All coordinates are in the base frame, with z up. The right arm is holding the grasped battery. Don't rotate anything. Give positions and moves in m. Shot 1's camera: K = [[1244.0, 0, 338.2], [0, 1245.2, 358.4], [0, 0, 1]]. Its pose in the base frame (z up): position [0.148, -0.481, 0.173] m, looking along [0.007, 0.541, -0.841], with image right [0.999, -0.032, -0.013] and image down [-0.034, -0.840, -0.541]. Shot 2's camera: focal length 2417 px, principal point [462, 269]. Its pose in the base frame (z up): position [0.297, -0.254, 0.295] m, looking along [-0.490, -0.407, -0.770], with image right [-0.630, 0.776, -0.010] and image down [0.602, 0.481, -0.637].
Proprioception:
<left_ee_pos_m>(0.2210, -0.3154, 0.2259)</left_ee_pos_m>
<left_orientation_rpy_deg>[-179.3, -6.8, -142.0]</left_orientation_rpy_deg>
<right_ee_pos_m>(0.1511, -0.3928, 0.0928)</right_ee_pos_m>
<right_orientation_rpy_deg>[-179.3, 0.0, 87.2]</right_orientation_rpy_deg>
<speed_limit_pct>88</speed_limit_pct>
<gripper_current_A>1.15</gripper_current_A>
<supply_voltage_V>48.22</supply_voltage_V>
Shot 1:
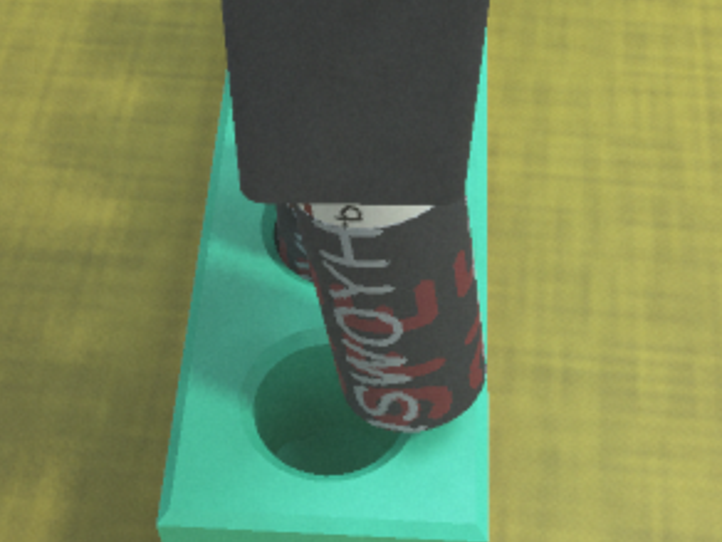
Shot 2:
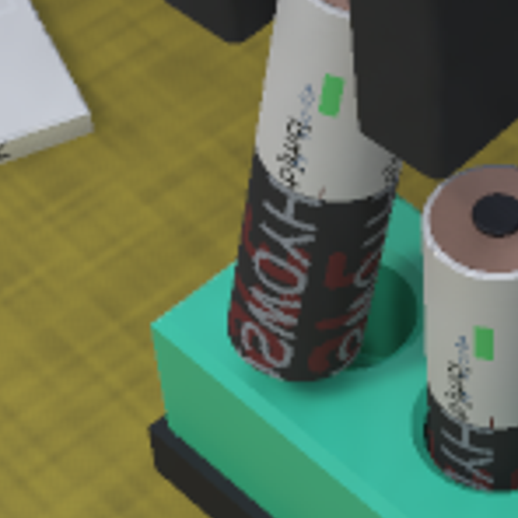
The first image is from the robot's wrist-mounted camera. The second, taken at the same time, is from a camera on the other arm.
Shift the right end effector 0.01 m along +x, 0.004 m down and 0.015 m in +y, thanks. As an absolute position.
(0.1611, -0.3778, 0.0888)
